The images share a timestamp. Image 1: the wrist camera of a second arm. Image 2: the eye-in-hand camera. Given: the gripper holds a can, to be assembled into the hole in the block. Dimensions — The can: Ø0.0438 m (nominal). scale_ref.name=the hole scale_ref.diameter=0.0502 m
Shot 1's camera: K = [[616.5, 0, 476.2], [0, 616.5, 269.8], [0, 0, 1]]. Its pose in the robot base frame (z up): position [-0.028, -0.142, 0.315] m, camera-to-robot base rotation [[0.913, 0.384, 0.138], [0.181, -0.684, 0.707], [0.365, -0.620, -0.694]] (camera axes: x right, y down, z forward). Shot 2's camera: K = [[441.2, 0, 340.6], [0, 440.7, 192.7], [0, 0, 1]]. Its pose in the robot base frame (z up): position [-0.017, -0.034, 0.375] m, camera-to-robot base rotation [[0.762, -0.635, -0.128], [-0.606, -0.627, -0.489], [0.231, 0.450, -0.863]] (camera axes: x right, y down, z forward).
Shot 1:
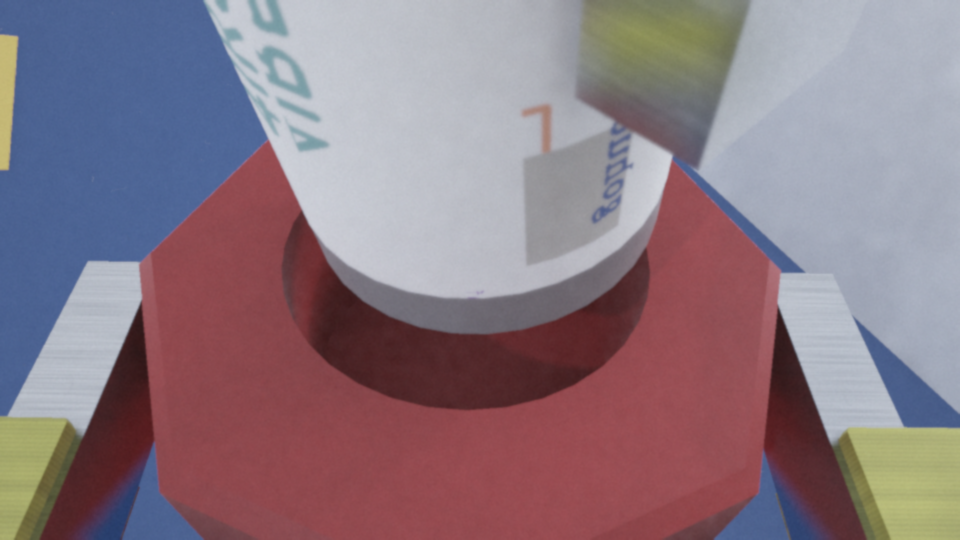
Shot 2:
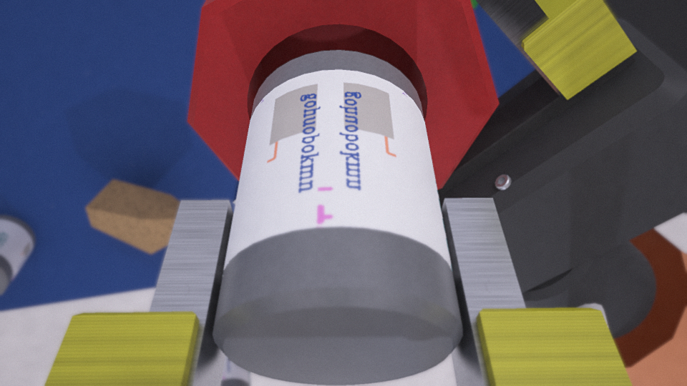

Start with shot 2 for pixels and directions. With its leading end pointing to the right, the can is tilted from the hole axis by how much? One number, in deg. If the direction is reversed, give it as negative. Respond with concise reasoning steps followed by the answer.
Leading end at (337,118)
50 mm back along its center line: (337,294)
If it were straight, that would be at (338,273)
The difference has a component of 0.8 px to the left
At about 5.37 px/mm, that's 0.8 / 5.37 = 0.1 mm
Its tail end leans asin(0.1 / 50) = 0° that way
Answer: 0

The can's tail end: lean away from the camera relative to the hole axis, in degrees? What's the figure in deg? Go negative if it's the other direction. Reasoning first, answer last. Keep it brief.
If it were straight, the can would be seen about 34° from end-on
It's seen about 42° from end-on
Its tail end leans 42 - 34 = 8° further from the camera, so its leading end points nearer to the camera
Answer: 8

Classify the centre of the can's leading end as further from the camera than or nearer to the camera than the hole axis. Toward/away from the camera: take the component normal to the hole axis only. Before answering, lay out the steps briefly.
Shot 2: leading end at (337,118), hole at (337,112)
Shot 1: leading end at (484,196), hole at (467,246)
Let g be the gap along the axis, d the offset away from shot 2's camera, and s the offset to the right in shot 2
s ≈ -0.1 mm
In shot 2 it looks 1.5 mm out along the axis: 0.54 g + 0.84 d = 1.5
In shot 1 it looks 6.7 mm out along the axis: 0.69 g - 0.49 d - 0.54 s = 6.7
Solving: g = 7.5 mm, d = -3.0 mm
Answer: Nearer
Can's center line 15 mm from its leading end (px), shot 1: (475,105)
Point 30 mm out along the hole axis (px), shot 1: (471,45)
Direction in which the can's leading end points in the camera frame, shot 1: [0.08, 0.58, 0.81]
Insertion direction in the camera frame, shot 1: [-0.03, 0.66, 0.75]
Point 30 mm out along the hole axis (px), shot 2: (338,184)
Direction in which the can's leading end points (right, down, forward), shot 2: [-0.01, -0.78, 0.62]
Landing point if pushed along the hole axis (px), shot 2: (337,103)
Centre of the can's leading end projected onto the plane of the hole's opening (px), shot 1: (483,236)

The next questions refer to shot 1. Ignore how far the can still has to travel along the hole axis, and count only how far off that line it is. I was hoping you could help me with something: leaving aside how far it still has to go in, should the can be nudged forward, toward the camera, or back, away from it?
forward

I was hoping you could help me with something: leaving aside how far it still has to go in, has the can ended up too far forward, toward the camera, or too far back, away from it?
back
